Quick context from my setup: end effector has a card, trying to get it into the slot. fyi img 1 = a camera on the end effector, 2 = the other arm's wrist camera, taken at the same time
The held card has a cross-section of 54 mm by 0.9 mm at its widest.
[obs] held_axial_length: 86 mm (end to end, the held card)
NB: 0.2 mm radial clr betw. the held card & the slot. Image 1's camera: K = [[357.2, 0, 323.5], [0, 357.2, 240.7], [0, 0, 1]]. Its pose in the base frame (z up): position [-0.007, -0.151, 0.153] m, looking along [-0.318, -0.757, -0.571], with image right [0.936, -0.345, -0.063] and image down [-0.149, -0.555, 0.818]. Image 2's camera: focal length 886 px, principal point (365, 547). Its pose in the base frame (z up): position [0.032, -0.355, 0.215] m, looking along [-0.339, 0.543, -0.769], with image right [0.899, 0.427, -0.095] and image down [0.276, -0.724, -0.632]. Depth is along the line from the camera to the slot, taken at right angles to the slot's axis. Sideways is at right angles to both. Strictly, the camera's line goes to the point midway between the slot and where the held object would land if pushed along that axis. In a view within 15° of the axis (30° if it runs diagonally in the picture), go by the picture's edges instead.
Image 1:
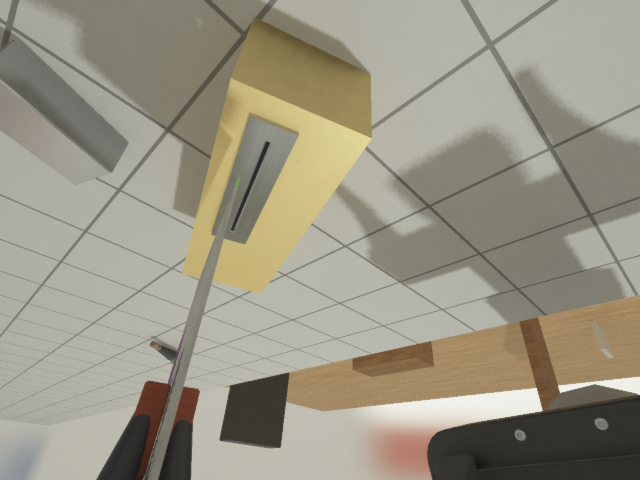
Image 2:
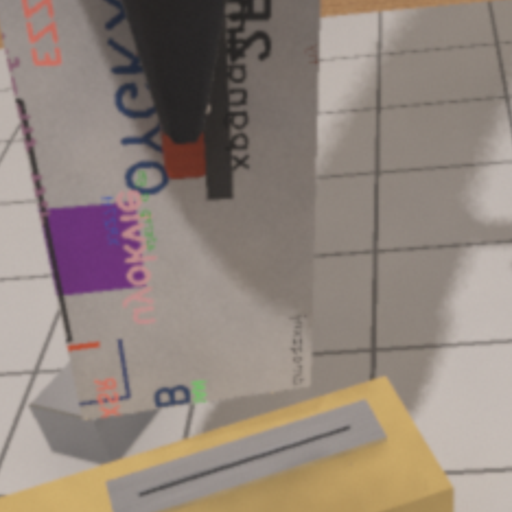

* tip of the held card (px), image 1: (217, 232)
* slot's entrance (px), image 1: (247, 194)
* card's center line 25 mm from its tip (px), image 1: (201, 289)
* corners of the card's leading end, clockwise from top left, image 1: (236, 179), (239, 180), (203, 273), (201, 273)
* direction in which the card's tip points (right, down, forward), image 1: [0.00, -0.72, 0.70]
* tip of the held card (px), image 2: (200, 402)
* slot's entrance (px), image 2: (246, 459)
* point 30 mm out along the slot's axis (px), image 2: (219, 362)
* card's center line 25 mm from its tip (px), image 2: (192, 309)
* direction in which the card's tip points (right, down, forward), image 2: [-0.07, 0.68, 0.73]
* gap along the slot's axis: 16 mm
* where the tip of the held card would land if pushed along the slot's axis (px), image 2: (215, 451)
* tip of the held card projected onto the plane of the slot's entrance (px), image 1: (227, 199)
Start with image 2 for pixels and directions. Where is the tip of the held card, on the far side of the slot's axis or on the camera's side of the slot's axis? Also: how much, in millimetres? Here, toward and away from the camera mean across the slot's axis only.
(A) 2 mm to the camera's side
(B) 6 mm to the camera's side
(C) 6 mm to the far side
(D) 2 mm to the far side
C
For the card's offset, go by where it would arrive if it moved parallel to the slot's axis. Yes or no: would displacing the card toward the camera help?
Yes
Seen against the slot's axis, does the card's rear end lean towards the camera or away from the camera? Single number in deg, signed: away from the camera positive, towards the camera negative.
1
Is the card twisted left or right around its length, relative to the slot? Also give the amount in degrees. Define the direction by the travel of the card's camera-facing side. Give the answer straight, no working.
1° left
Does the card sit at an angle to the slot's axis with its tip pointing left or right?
left
